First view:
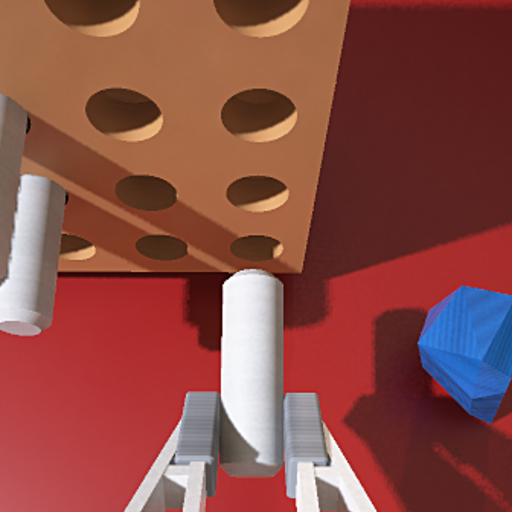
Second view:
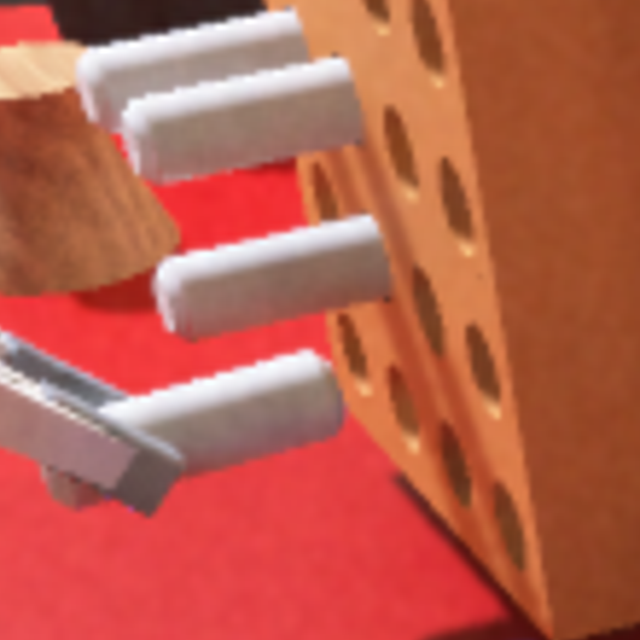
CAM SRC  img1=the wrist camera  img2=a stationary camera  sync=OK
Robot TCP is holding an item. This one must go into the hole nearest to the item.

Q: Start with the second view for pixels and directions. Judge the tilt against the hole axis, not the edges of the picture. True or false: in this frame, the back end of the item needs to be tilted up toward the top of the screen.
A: True
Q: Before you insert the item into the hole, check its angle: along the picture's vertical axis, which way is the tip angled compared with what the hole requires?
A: Up
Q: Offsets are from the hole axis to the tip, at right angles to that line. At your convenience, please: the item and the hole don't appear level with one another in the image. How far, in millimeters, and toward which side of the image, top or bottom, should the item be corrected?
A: Toward the bottom, 1.7 mm
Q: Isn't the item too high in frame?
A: Yes
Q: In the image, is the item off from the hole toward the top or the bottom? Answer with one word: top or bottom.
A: top
